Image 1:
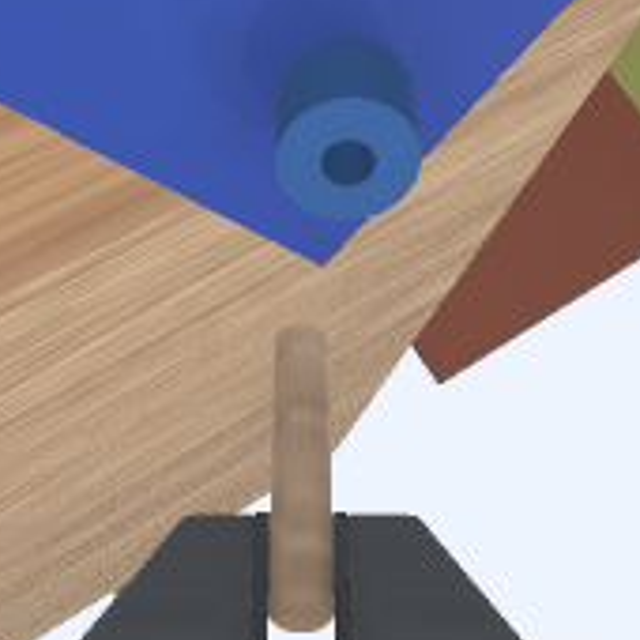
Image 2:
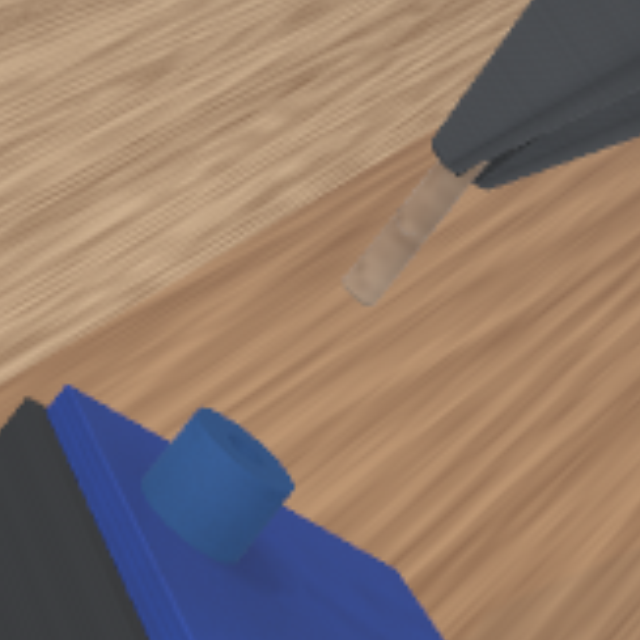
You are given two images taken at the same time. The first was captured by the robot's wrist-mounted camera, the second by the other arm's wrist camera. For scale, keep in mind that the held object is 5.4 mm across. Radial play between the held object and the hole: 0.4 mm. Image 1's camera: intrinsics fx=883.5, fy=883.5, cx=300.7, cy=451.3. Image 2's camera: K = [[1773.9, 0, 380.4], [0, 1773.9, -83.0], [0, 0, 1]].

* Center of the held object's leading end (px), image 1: (301, 338)
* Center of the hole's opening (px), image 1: (348, 163)
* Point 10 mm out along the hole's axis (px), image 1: (351, 223)
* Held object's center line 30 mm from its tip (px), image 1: (301, 617)
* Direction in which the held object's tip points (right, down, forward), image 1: [0.00, -0.82, 0.57]
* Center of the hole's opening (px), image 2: (245, 449)
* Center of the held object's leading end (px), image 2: (355, 296)
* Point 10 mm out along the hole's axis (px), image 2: (293, 388)
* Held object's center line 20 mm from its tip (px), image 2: (448, 179)
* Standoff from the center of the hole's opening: 23.4 mm
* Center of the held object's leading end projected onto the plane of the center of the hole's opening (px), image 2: (245, 434)
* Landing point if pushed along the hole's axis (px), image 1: (301, 186)
